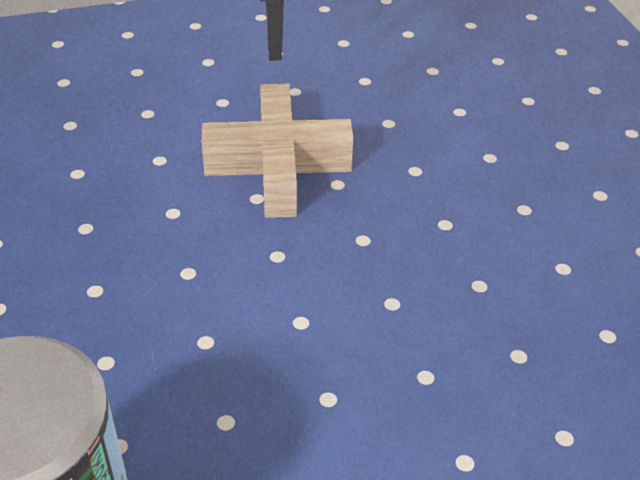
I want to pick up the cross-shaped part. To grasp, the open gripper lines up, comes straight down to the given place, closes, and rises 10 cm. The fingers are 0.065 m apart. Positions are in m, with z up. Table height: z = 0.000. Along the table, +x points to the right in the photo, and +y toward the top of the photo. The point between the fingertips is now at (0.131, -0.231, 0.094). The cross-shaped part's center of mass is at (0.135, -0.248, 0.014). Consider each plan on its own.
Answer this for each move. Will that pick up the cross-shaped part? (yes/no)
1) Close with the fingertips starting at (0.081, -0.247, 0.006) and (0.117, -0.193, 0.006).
no
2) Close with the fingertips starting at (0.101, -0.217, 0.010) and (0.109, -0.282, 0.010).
yes
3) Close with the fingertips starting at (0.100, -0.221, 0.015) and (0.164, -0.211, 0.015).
yes
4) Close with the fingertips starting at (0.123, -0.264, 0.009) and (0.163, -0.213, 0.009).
yes
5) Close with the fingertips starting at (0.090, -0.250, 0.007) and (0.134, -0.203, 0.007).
no
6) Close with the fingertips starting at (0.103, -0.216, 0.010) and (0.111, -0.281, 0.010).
yes
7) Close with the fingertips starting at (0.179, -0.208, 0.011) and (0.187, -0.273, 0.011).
yes
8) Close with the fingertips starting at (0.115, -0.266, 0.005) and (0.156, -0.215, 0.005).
yes
